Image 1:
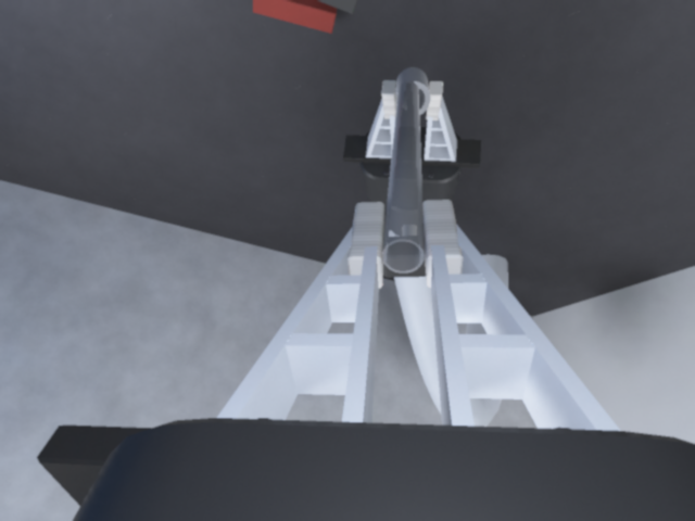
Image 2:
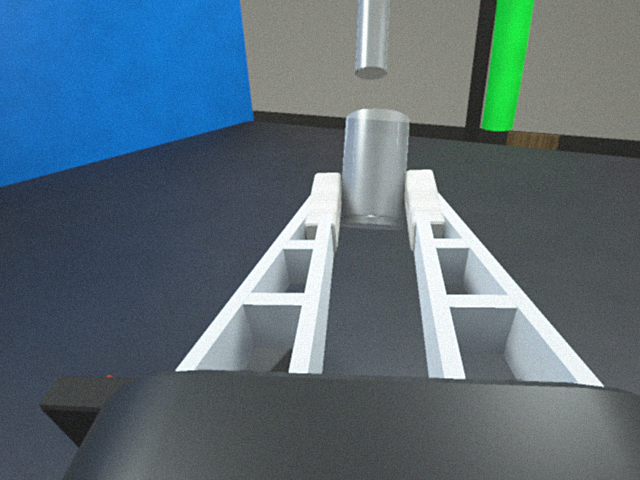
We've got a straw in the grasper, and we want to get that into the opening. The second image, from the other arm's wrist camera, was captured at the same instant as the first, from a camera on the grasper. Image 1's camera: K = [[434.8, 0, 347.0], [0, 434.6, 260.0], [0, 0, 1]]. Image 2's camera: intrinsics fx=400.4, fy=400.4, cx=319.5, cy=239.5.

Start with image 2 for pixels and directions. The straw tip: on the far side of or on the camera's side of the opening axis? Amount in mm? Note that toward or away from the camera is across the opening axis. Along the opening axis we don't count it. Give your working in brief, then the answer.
Image 2: tip at (370, 73), opening at (377, 119)
Image 1: tip at (408, 91), opening at (412, 99)
Let g be the gap along the axis, d the offset away from image 2's camera, and s the offset to the right in image 2
s ≈ -3.1 mm
In image 2 it looks 15.0 mm out along the axis: 0.95 g - 0.32 d = 15.0
In image 1 it looks -4.2 mm out along the axis: 0.28 g - 0.95 d + 0.1 s = -4.2
Solving: g = 19.1 mm, d = 9.7 mm
Answer: 9.7 mm to the far side
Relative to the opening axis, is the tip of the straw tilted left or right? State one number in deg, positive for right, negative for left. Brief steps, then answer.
Tip at (370, 73)
20 mm back along its center line: (373, 15)
If it were straight, that would be at (374, 15)
The difference has a component of 1.3 px left
At about 2.96 px/mm, that's 1.3 / 2.96 = 0.4 mm
Its tail end leans asin(0.4 / 20) = 1° that way, so its tip points right
Answer: 1
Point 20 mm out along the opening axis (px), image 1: (413, 110)
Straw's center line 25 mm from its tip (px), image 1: (407, 106)
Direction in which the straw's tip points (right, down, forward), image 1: [0.12, -0.60, 0.79]
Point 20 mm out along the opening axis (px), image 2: (381, 57)
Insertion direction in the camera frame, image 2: [-0.07, 1.00, -0.03]
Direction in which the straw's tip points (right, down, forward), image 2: [-0.05, 1.00, -0.02]
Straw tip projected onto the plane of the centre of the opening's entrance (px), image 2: (367, 129)
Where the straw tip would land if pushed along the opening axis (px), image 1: (407, 81)
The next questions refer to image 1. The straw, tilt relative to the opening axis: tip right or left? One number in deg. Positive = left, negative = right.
-1
